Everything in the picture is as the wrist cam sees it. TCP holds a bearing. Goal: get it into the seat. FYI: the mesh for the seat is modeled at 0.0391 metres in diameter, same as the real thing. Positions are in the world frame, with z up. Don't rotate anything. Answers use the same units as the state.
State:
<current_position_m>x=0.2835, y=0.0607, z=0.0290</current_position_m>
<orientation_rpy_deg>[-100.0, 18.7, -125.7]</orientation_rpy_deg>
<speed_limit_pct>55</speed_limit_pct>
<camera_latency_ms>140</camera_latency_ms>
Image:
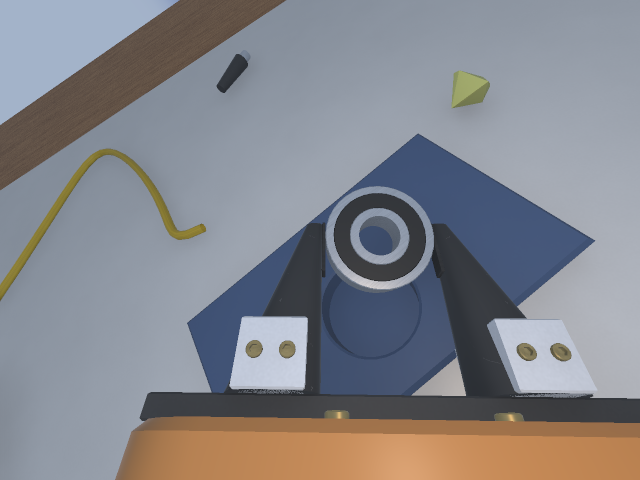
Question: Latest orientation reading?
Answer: [-100.0, 18.7, -125.7]

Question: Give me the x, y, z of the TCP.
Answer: x=0.2835, y=0.0607, z=0.0290

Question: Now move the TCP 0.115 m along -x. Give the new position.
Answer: x=0.1685, y=0.0607, z=0.0290
